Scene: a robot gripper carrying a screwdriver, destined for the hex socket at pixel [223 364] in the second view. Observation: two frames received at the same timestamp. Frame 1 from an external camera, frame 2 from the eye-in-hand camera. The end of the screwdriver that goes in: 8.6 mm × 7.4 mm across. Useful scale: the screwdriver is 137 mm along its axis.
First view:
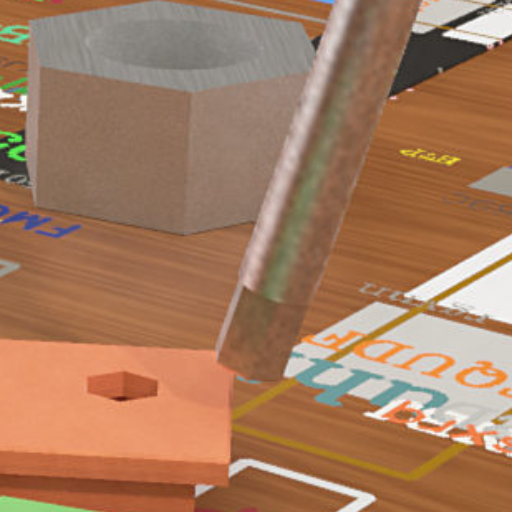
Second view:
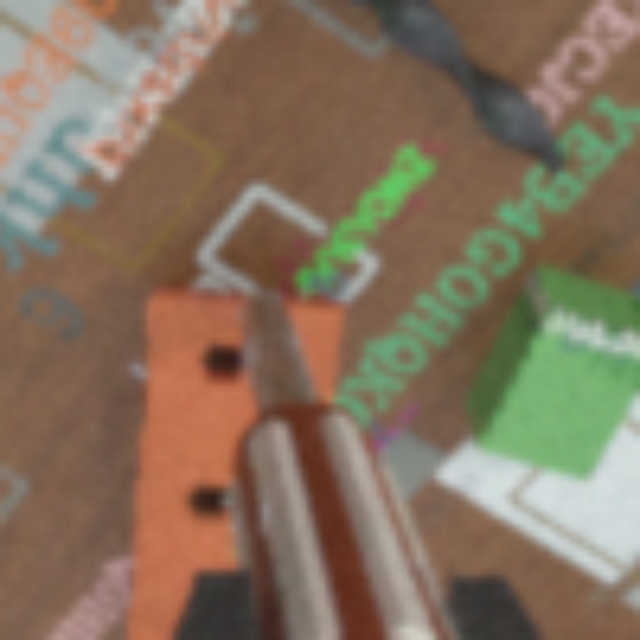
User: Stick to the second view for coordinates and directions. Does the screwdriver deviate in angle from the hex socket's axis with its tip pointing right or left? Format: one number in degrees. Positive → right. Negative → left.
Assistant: -3

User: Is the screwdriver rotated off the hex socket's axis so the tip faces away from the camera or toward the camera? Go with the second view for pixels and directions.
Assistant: away

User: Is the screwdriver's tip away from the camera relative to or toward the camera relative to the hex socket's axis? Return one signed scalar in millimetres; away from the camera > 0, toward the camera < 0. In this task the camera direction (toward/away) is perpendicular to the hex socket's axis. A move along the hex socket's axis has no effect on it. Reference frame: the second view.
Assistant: -13

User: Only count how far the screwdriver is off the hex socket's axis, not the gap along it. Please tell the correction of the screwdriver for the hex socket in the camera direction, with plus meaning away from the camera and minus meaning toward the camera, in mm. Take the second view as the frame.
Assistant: +13 mm

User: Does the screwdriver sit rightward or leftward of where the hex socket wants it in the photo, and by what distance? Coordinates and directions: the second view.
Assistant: Rightward, 7 mm

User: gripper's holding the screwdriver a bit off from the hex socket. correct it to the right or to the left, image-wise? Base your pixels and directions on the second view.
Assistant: to the left
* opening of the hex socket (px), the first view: [122, 386]
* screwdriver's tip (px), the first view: [246, 367]
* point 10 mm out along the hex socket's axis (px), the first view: [125, 302]
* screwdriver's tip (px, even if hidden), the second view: [262, 312]
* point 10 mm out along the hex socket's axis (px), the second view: [223, 397]
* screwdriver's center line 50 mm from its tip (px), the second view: [289, 413]
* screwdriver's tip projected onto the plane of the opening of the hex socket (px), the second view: [261, 296]
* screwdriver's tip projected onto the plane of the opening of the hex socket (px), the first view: [244, 410]
